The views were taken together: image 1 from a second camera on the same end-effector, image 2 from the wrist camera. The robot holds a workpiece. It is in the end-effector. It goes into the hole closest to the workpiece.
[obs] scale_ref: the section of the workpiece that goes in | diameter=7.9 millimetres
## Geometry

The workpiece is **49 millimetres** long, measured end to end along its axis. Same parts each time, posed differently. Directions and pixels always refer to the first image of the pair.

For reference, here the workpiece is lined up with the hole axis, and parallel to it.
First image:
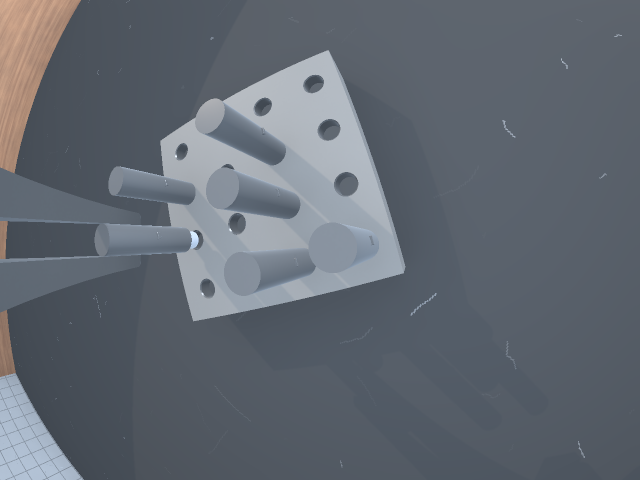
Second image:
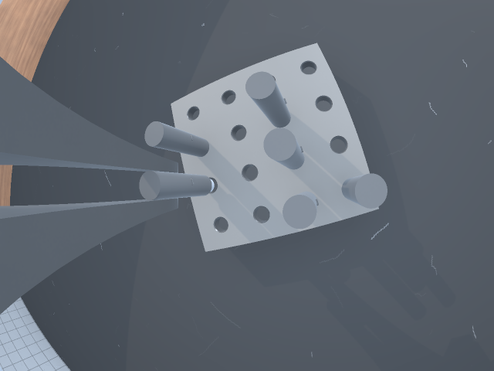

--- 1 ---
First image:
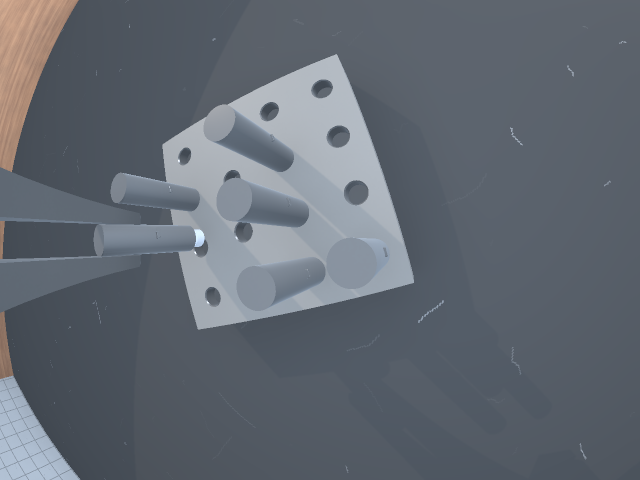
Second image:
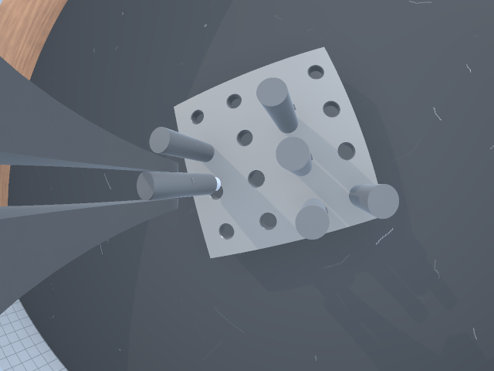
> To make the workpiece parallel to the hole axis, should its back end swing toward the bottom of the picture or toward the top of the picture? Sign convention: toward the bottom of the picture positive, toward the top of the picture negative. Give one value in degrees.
-1
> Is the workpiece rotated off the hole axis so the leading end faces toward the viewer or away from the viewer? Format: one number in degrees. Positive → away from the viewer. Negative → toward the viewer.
-9
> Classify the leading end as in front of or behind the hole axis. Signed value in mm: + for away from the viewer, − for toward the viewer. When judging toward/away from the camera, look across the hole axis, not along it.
-0.8
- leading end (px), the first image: [199, 238]
